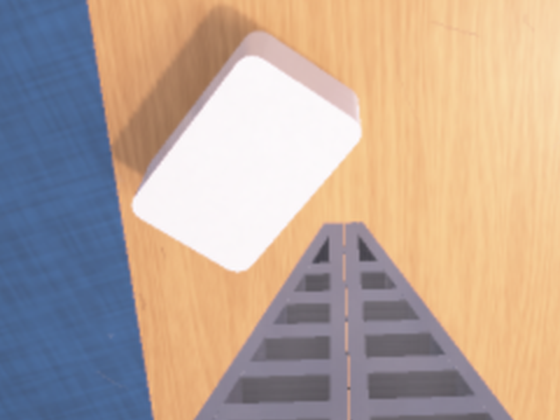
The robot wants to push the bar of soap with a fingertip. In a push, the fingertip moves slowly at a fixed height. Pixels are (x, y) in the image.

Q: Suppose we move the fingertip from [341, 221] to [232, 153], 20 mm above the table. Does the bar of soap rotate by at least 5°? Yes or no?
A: No
